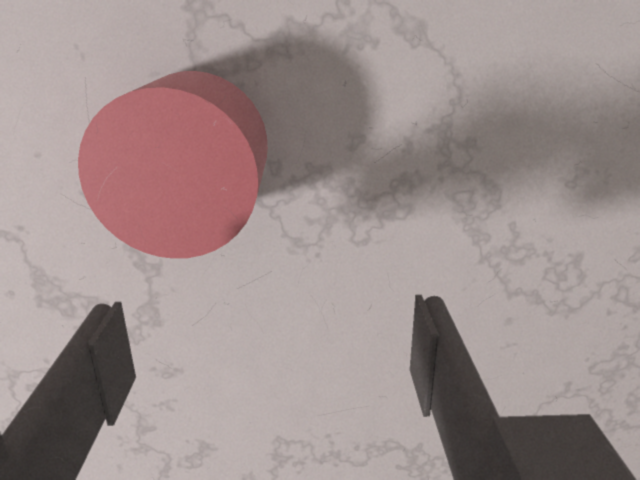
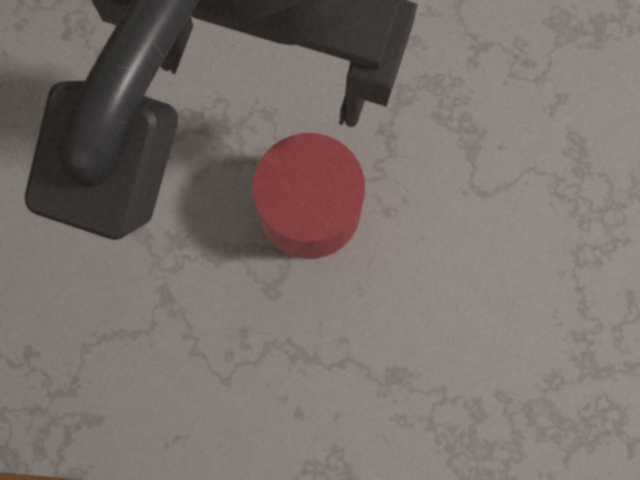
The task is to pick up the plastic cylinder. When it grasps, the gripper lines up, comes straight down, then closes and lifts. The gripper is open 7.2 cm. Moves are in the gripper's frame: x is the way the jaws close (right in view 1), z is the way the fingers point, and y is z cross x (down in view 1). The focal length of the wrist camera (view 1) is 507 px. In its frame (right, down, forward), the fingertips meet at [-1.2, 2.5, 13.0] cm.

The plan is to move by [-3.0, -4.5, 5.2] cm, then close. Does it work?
Yes.

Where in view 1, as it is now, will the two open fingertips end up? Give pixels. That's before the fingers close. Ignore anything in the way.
[62, 123] and [294, 119]

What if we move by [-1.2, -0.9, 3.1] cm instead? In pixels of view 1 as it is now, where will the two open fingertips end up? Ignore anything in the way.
[116, 256] and [353, 251]

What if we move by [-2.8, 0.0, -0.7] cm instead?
[2, 361] and [303, 353]
